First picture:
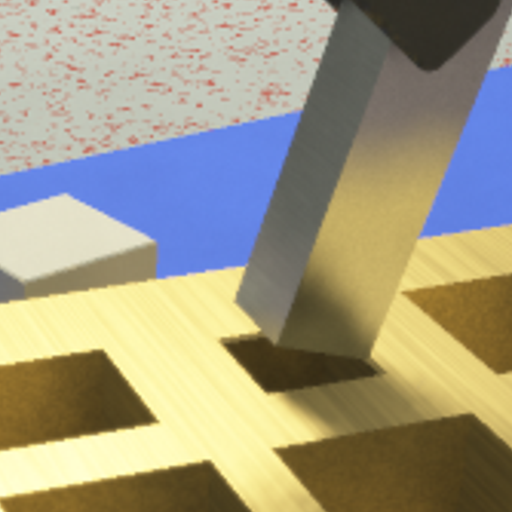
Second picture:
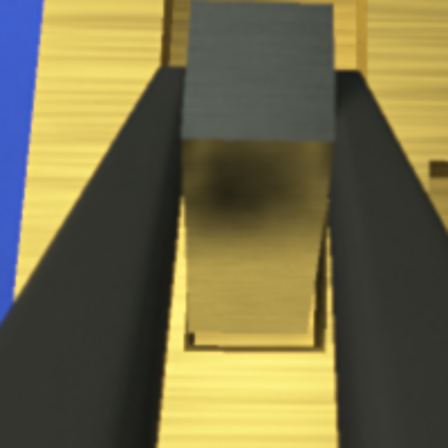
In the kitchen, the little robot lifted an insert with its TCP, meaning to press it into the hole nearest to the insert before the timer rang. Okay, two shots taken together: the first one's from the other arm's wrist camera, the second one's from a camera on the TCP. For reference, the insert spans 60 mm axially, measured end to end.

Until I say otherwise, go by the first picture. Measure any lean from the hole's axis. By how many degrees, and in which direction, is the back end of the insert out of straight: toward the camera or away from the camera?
8°, away from the camera
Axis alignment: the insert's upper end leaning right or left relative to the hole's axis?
right
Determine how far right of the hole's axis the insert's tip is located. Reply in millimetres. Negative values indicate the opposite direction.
-0.4
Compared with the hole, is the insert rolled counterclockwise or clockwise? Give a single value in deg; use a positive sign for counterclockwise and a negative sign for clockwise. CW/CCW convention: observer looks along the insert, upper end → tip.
0
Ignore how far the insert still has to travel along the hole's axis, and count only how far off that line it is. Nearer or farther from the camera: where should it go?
nearer
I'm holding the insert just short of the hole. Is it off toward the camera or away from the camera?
It's off away from the camera.
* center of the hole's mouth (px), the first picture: (300, 355)
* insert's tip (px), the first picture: (299, 330)
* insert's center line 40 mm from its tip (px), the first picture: (400, 69)
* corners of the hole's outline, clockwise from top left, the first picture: (221, 340), (329, 322), (382, 372), (268, 392)
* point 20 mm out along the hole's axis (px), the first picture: (310, 232)
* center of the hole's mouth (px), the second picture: (257, 274)
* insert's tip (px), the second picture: (249, 272)
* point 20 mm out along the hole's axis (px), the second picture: (258, 268)
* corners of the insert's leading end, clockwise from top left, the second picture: (195, 212), (308, 214), (307, 334), (188, 332)
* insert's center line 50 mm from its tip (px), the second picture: (258, 110)
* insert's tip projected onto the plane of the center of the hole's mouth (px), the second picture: (249, 273)
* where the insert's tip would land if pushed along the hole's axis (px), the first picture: (298, 352)
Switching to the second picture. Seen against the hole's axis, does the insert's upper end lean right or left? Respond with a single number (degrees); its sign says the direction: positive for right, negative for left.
0
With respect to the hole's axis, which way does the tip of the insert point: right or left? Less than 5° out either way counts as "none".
none
